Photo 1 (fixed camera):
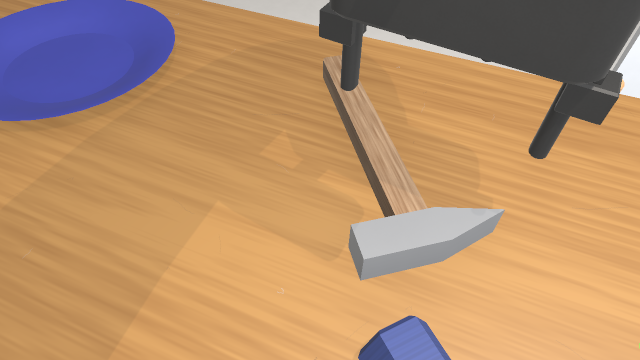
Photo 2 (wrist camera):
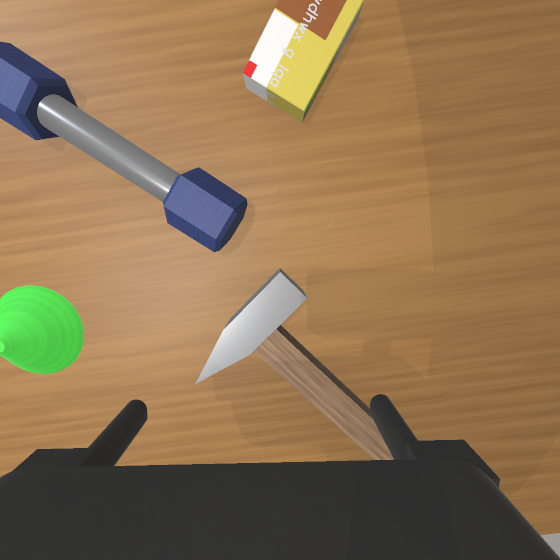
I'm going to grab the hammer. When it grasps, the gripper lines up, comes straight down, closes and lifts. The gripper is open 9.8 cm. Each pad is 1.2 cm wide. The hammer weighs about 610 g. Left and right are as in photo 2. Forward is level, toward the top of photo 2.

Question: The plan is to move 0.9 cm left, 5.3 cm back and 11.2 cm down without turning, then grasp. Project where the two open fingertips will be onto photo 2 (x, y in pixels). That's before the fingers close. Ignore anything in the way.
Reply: (202, 384) and (313, 382)

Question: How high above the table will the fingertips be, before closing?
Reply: 0.4 cm

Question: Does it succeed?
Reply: No

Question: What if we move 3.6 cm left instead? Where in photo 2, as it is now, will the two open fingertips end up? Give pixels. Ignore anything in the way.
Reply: (67, 410) and (288, 406)

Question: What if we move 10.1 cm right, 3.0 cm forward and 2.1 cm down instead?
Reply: (363, 330) and (557, 326)
